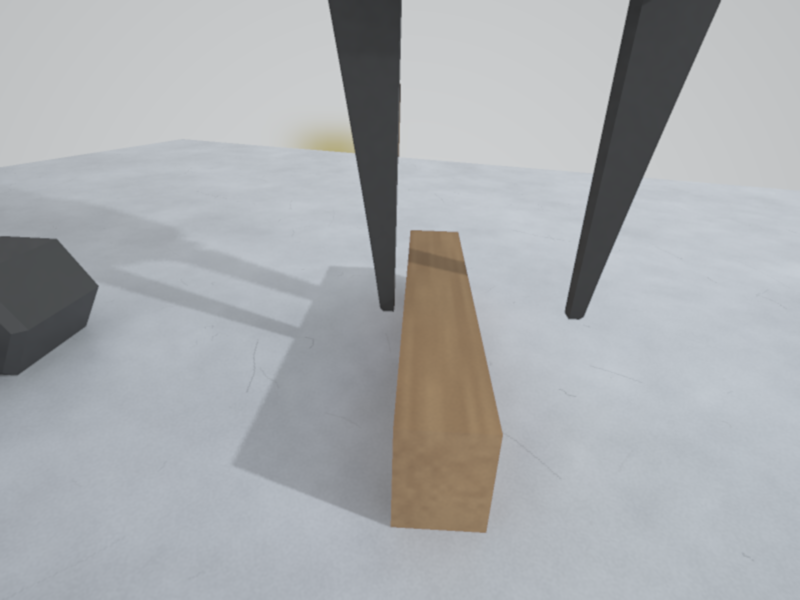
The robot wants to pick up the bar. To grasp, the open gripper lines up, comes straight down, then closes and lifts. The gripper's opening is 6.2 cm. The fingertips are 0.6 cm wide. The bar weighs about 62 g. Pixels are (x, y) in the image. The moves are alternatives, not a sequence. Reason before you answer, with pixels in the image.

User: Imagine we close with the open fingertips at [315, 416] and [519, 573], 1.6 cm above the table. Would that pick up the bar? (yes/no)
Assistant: Way in: clear.
The fingers overlap it by 1.6 cm from their tips.
They only catch its edge, so the first finger pushes it aside.
Answer: no

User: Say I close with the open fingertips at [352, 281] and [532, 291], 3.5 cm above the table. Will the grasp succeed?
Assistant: Way in: clear.
Between the pads: nothing. They close 0.3 cm short of it.
Answer: No.

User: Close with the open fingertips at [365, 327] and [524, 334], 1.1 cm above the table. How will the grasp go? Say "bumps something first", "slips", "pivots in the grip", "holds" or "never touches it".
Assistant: Way in: clear.
The fingers overlap it by 2.1 cm from their tips.
Width at the pads: 2.3 cm
Once gripped, the pads press on it head-on.
Weight: about 62 g
Center of mass: [435, 330], 0.9 cm horizontally from the middle of where it's gripped
The pads can hold that.
Answer: holds

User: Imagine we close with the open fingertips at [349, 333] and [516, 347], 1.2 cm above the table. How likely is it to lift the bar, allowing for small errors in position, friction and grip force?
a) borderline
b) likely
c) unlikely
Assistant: Way in: clear.
The fingers overlap it by 2.0 cm from their tips.
Width at the pads: 2.3 cm
Once gripped, the pads press on it head-on.
Weight: about 62 g
Center of mass: [435, 330], 0.1 cm horizontally from the middle of where it's gripped
The pads can hold that.
Answer: b

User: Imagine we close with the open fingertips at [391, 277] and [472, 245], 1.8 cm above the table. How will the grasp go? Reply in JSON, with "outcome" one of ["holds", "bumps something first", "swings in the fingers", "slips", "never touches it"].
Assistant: Way in: clear.
The fingers overlap it by 1.3 cm from their tips.
They meet a corner or a slope.
That's too steep for friction to hold.
Answer: {"outcome": "slips"}

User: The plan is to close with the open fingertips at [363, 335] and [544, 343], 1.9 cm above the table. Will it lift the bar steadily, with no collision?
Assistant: Way in: clear.
The fingers overlap it by 1.3 cm from their tips.
Width at the pads: 2.3 cm
Once gripped, the pads press on it head-on.
Weight: about 62 g
Center of mass: [435, 330], 1.0 cm horizontally from the middle of where it's gripped
The pads can hold that.
Answer: Yes.

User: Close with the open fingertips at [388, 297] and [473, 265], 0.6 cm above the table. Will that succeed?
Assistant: Way in: clear.
The fingers overlap it by 2.5 cm from their tips.
They meet a corner or a slope.
That's too steep for friction to hold.
Answer: No.
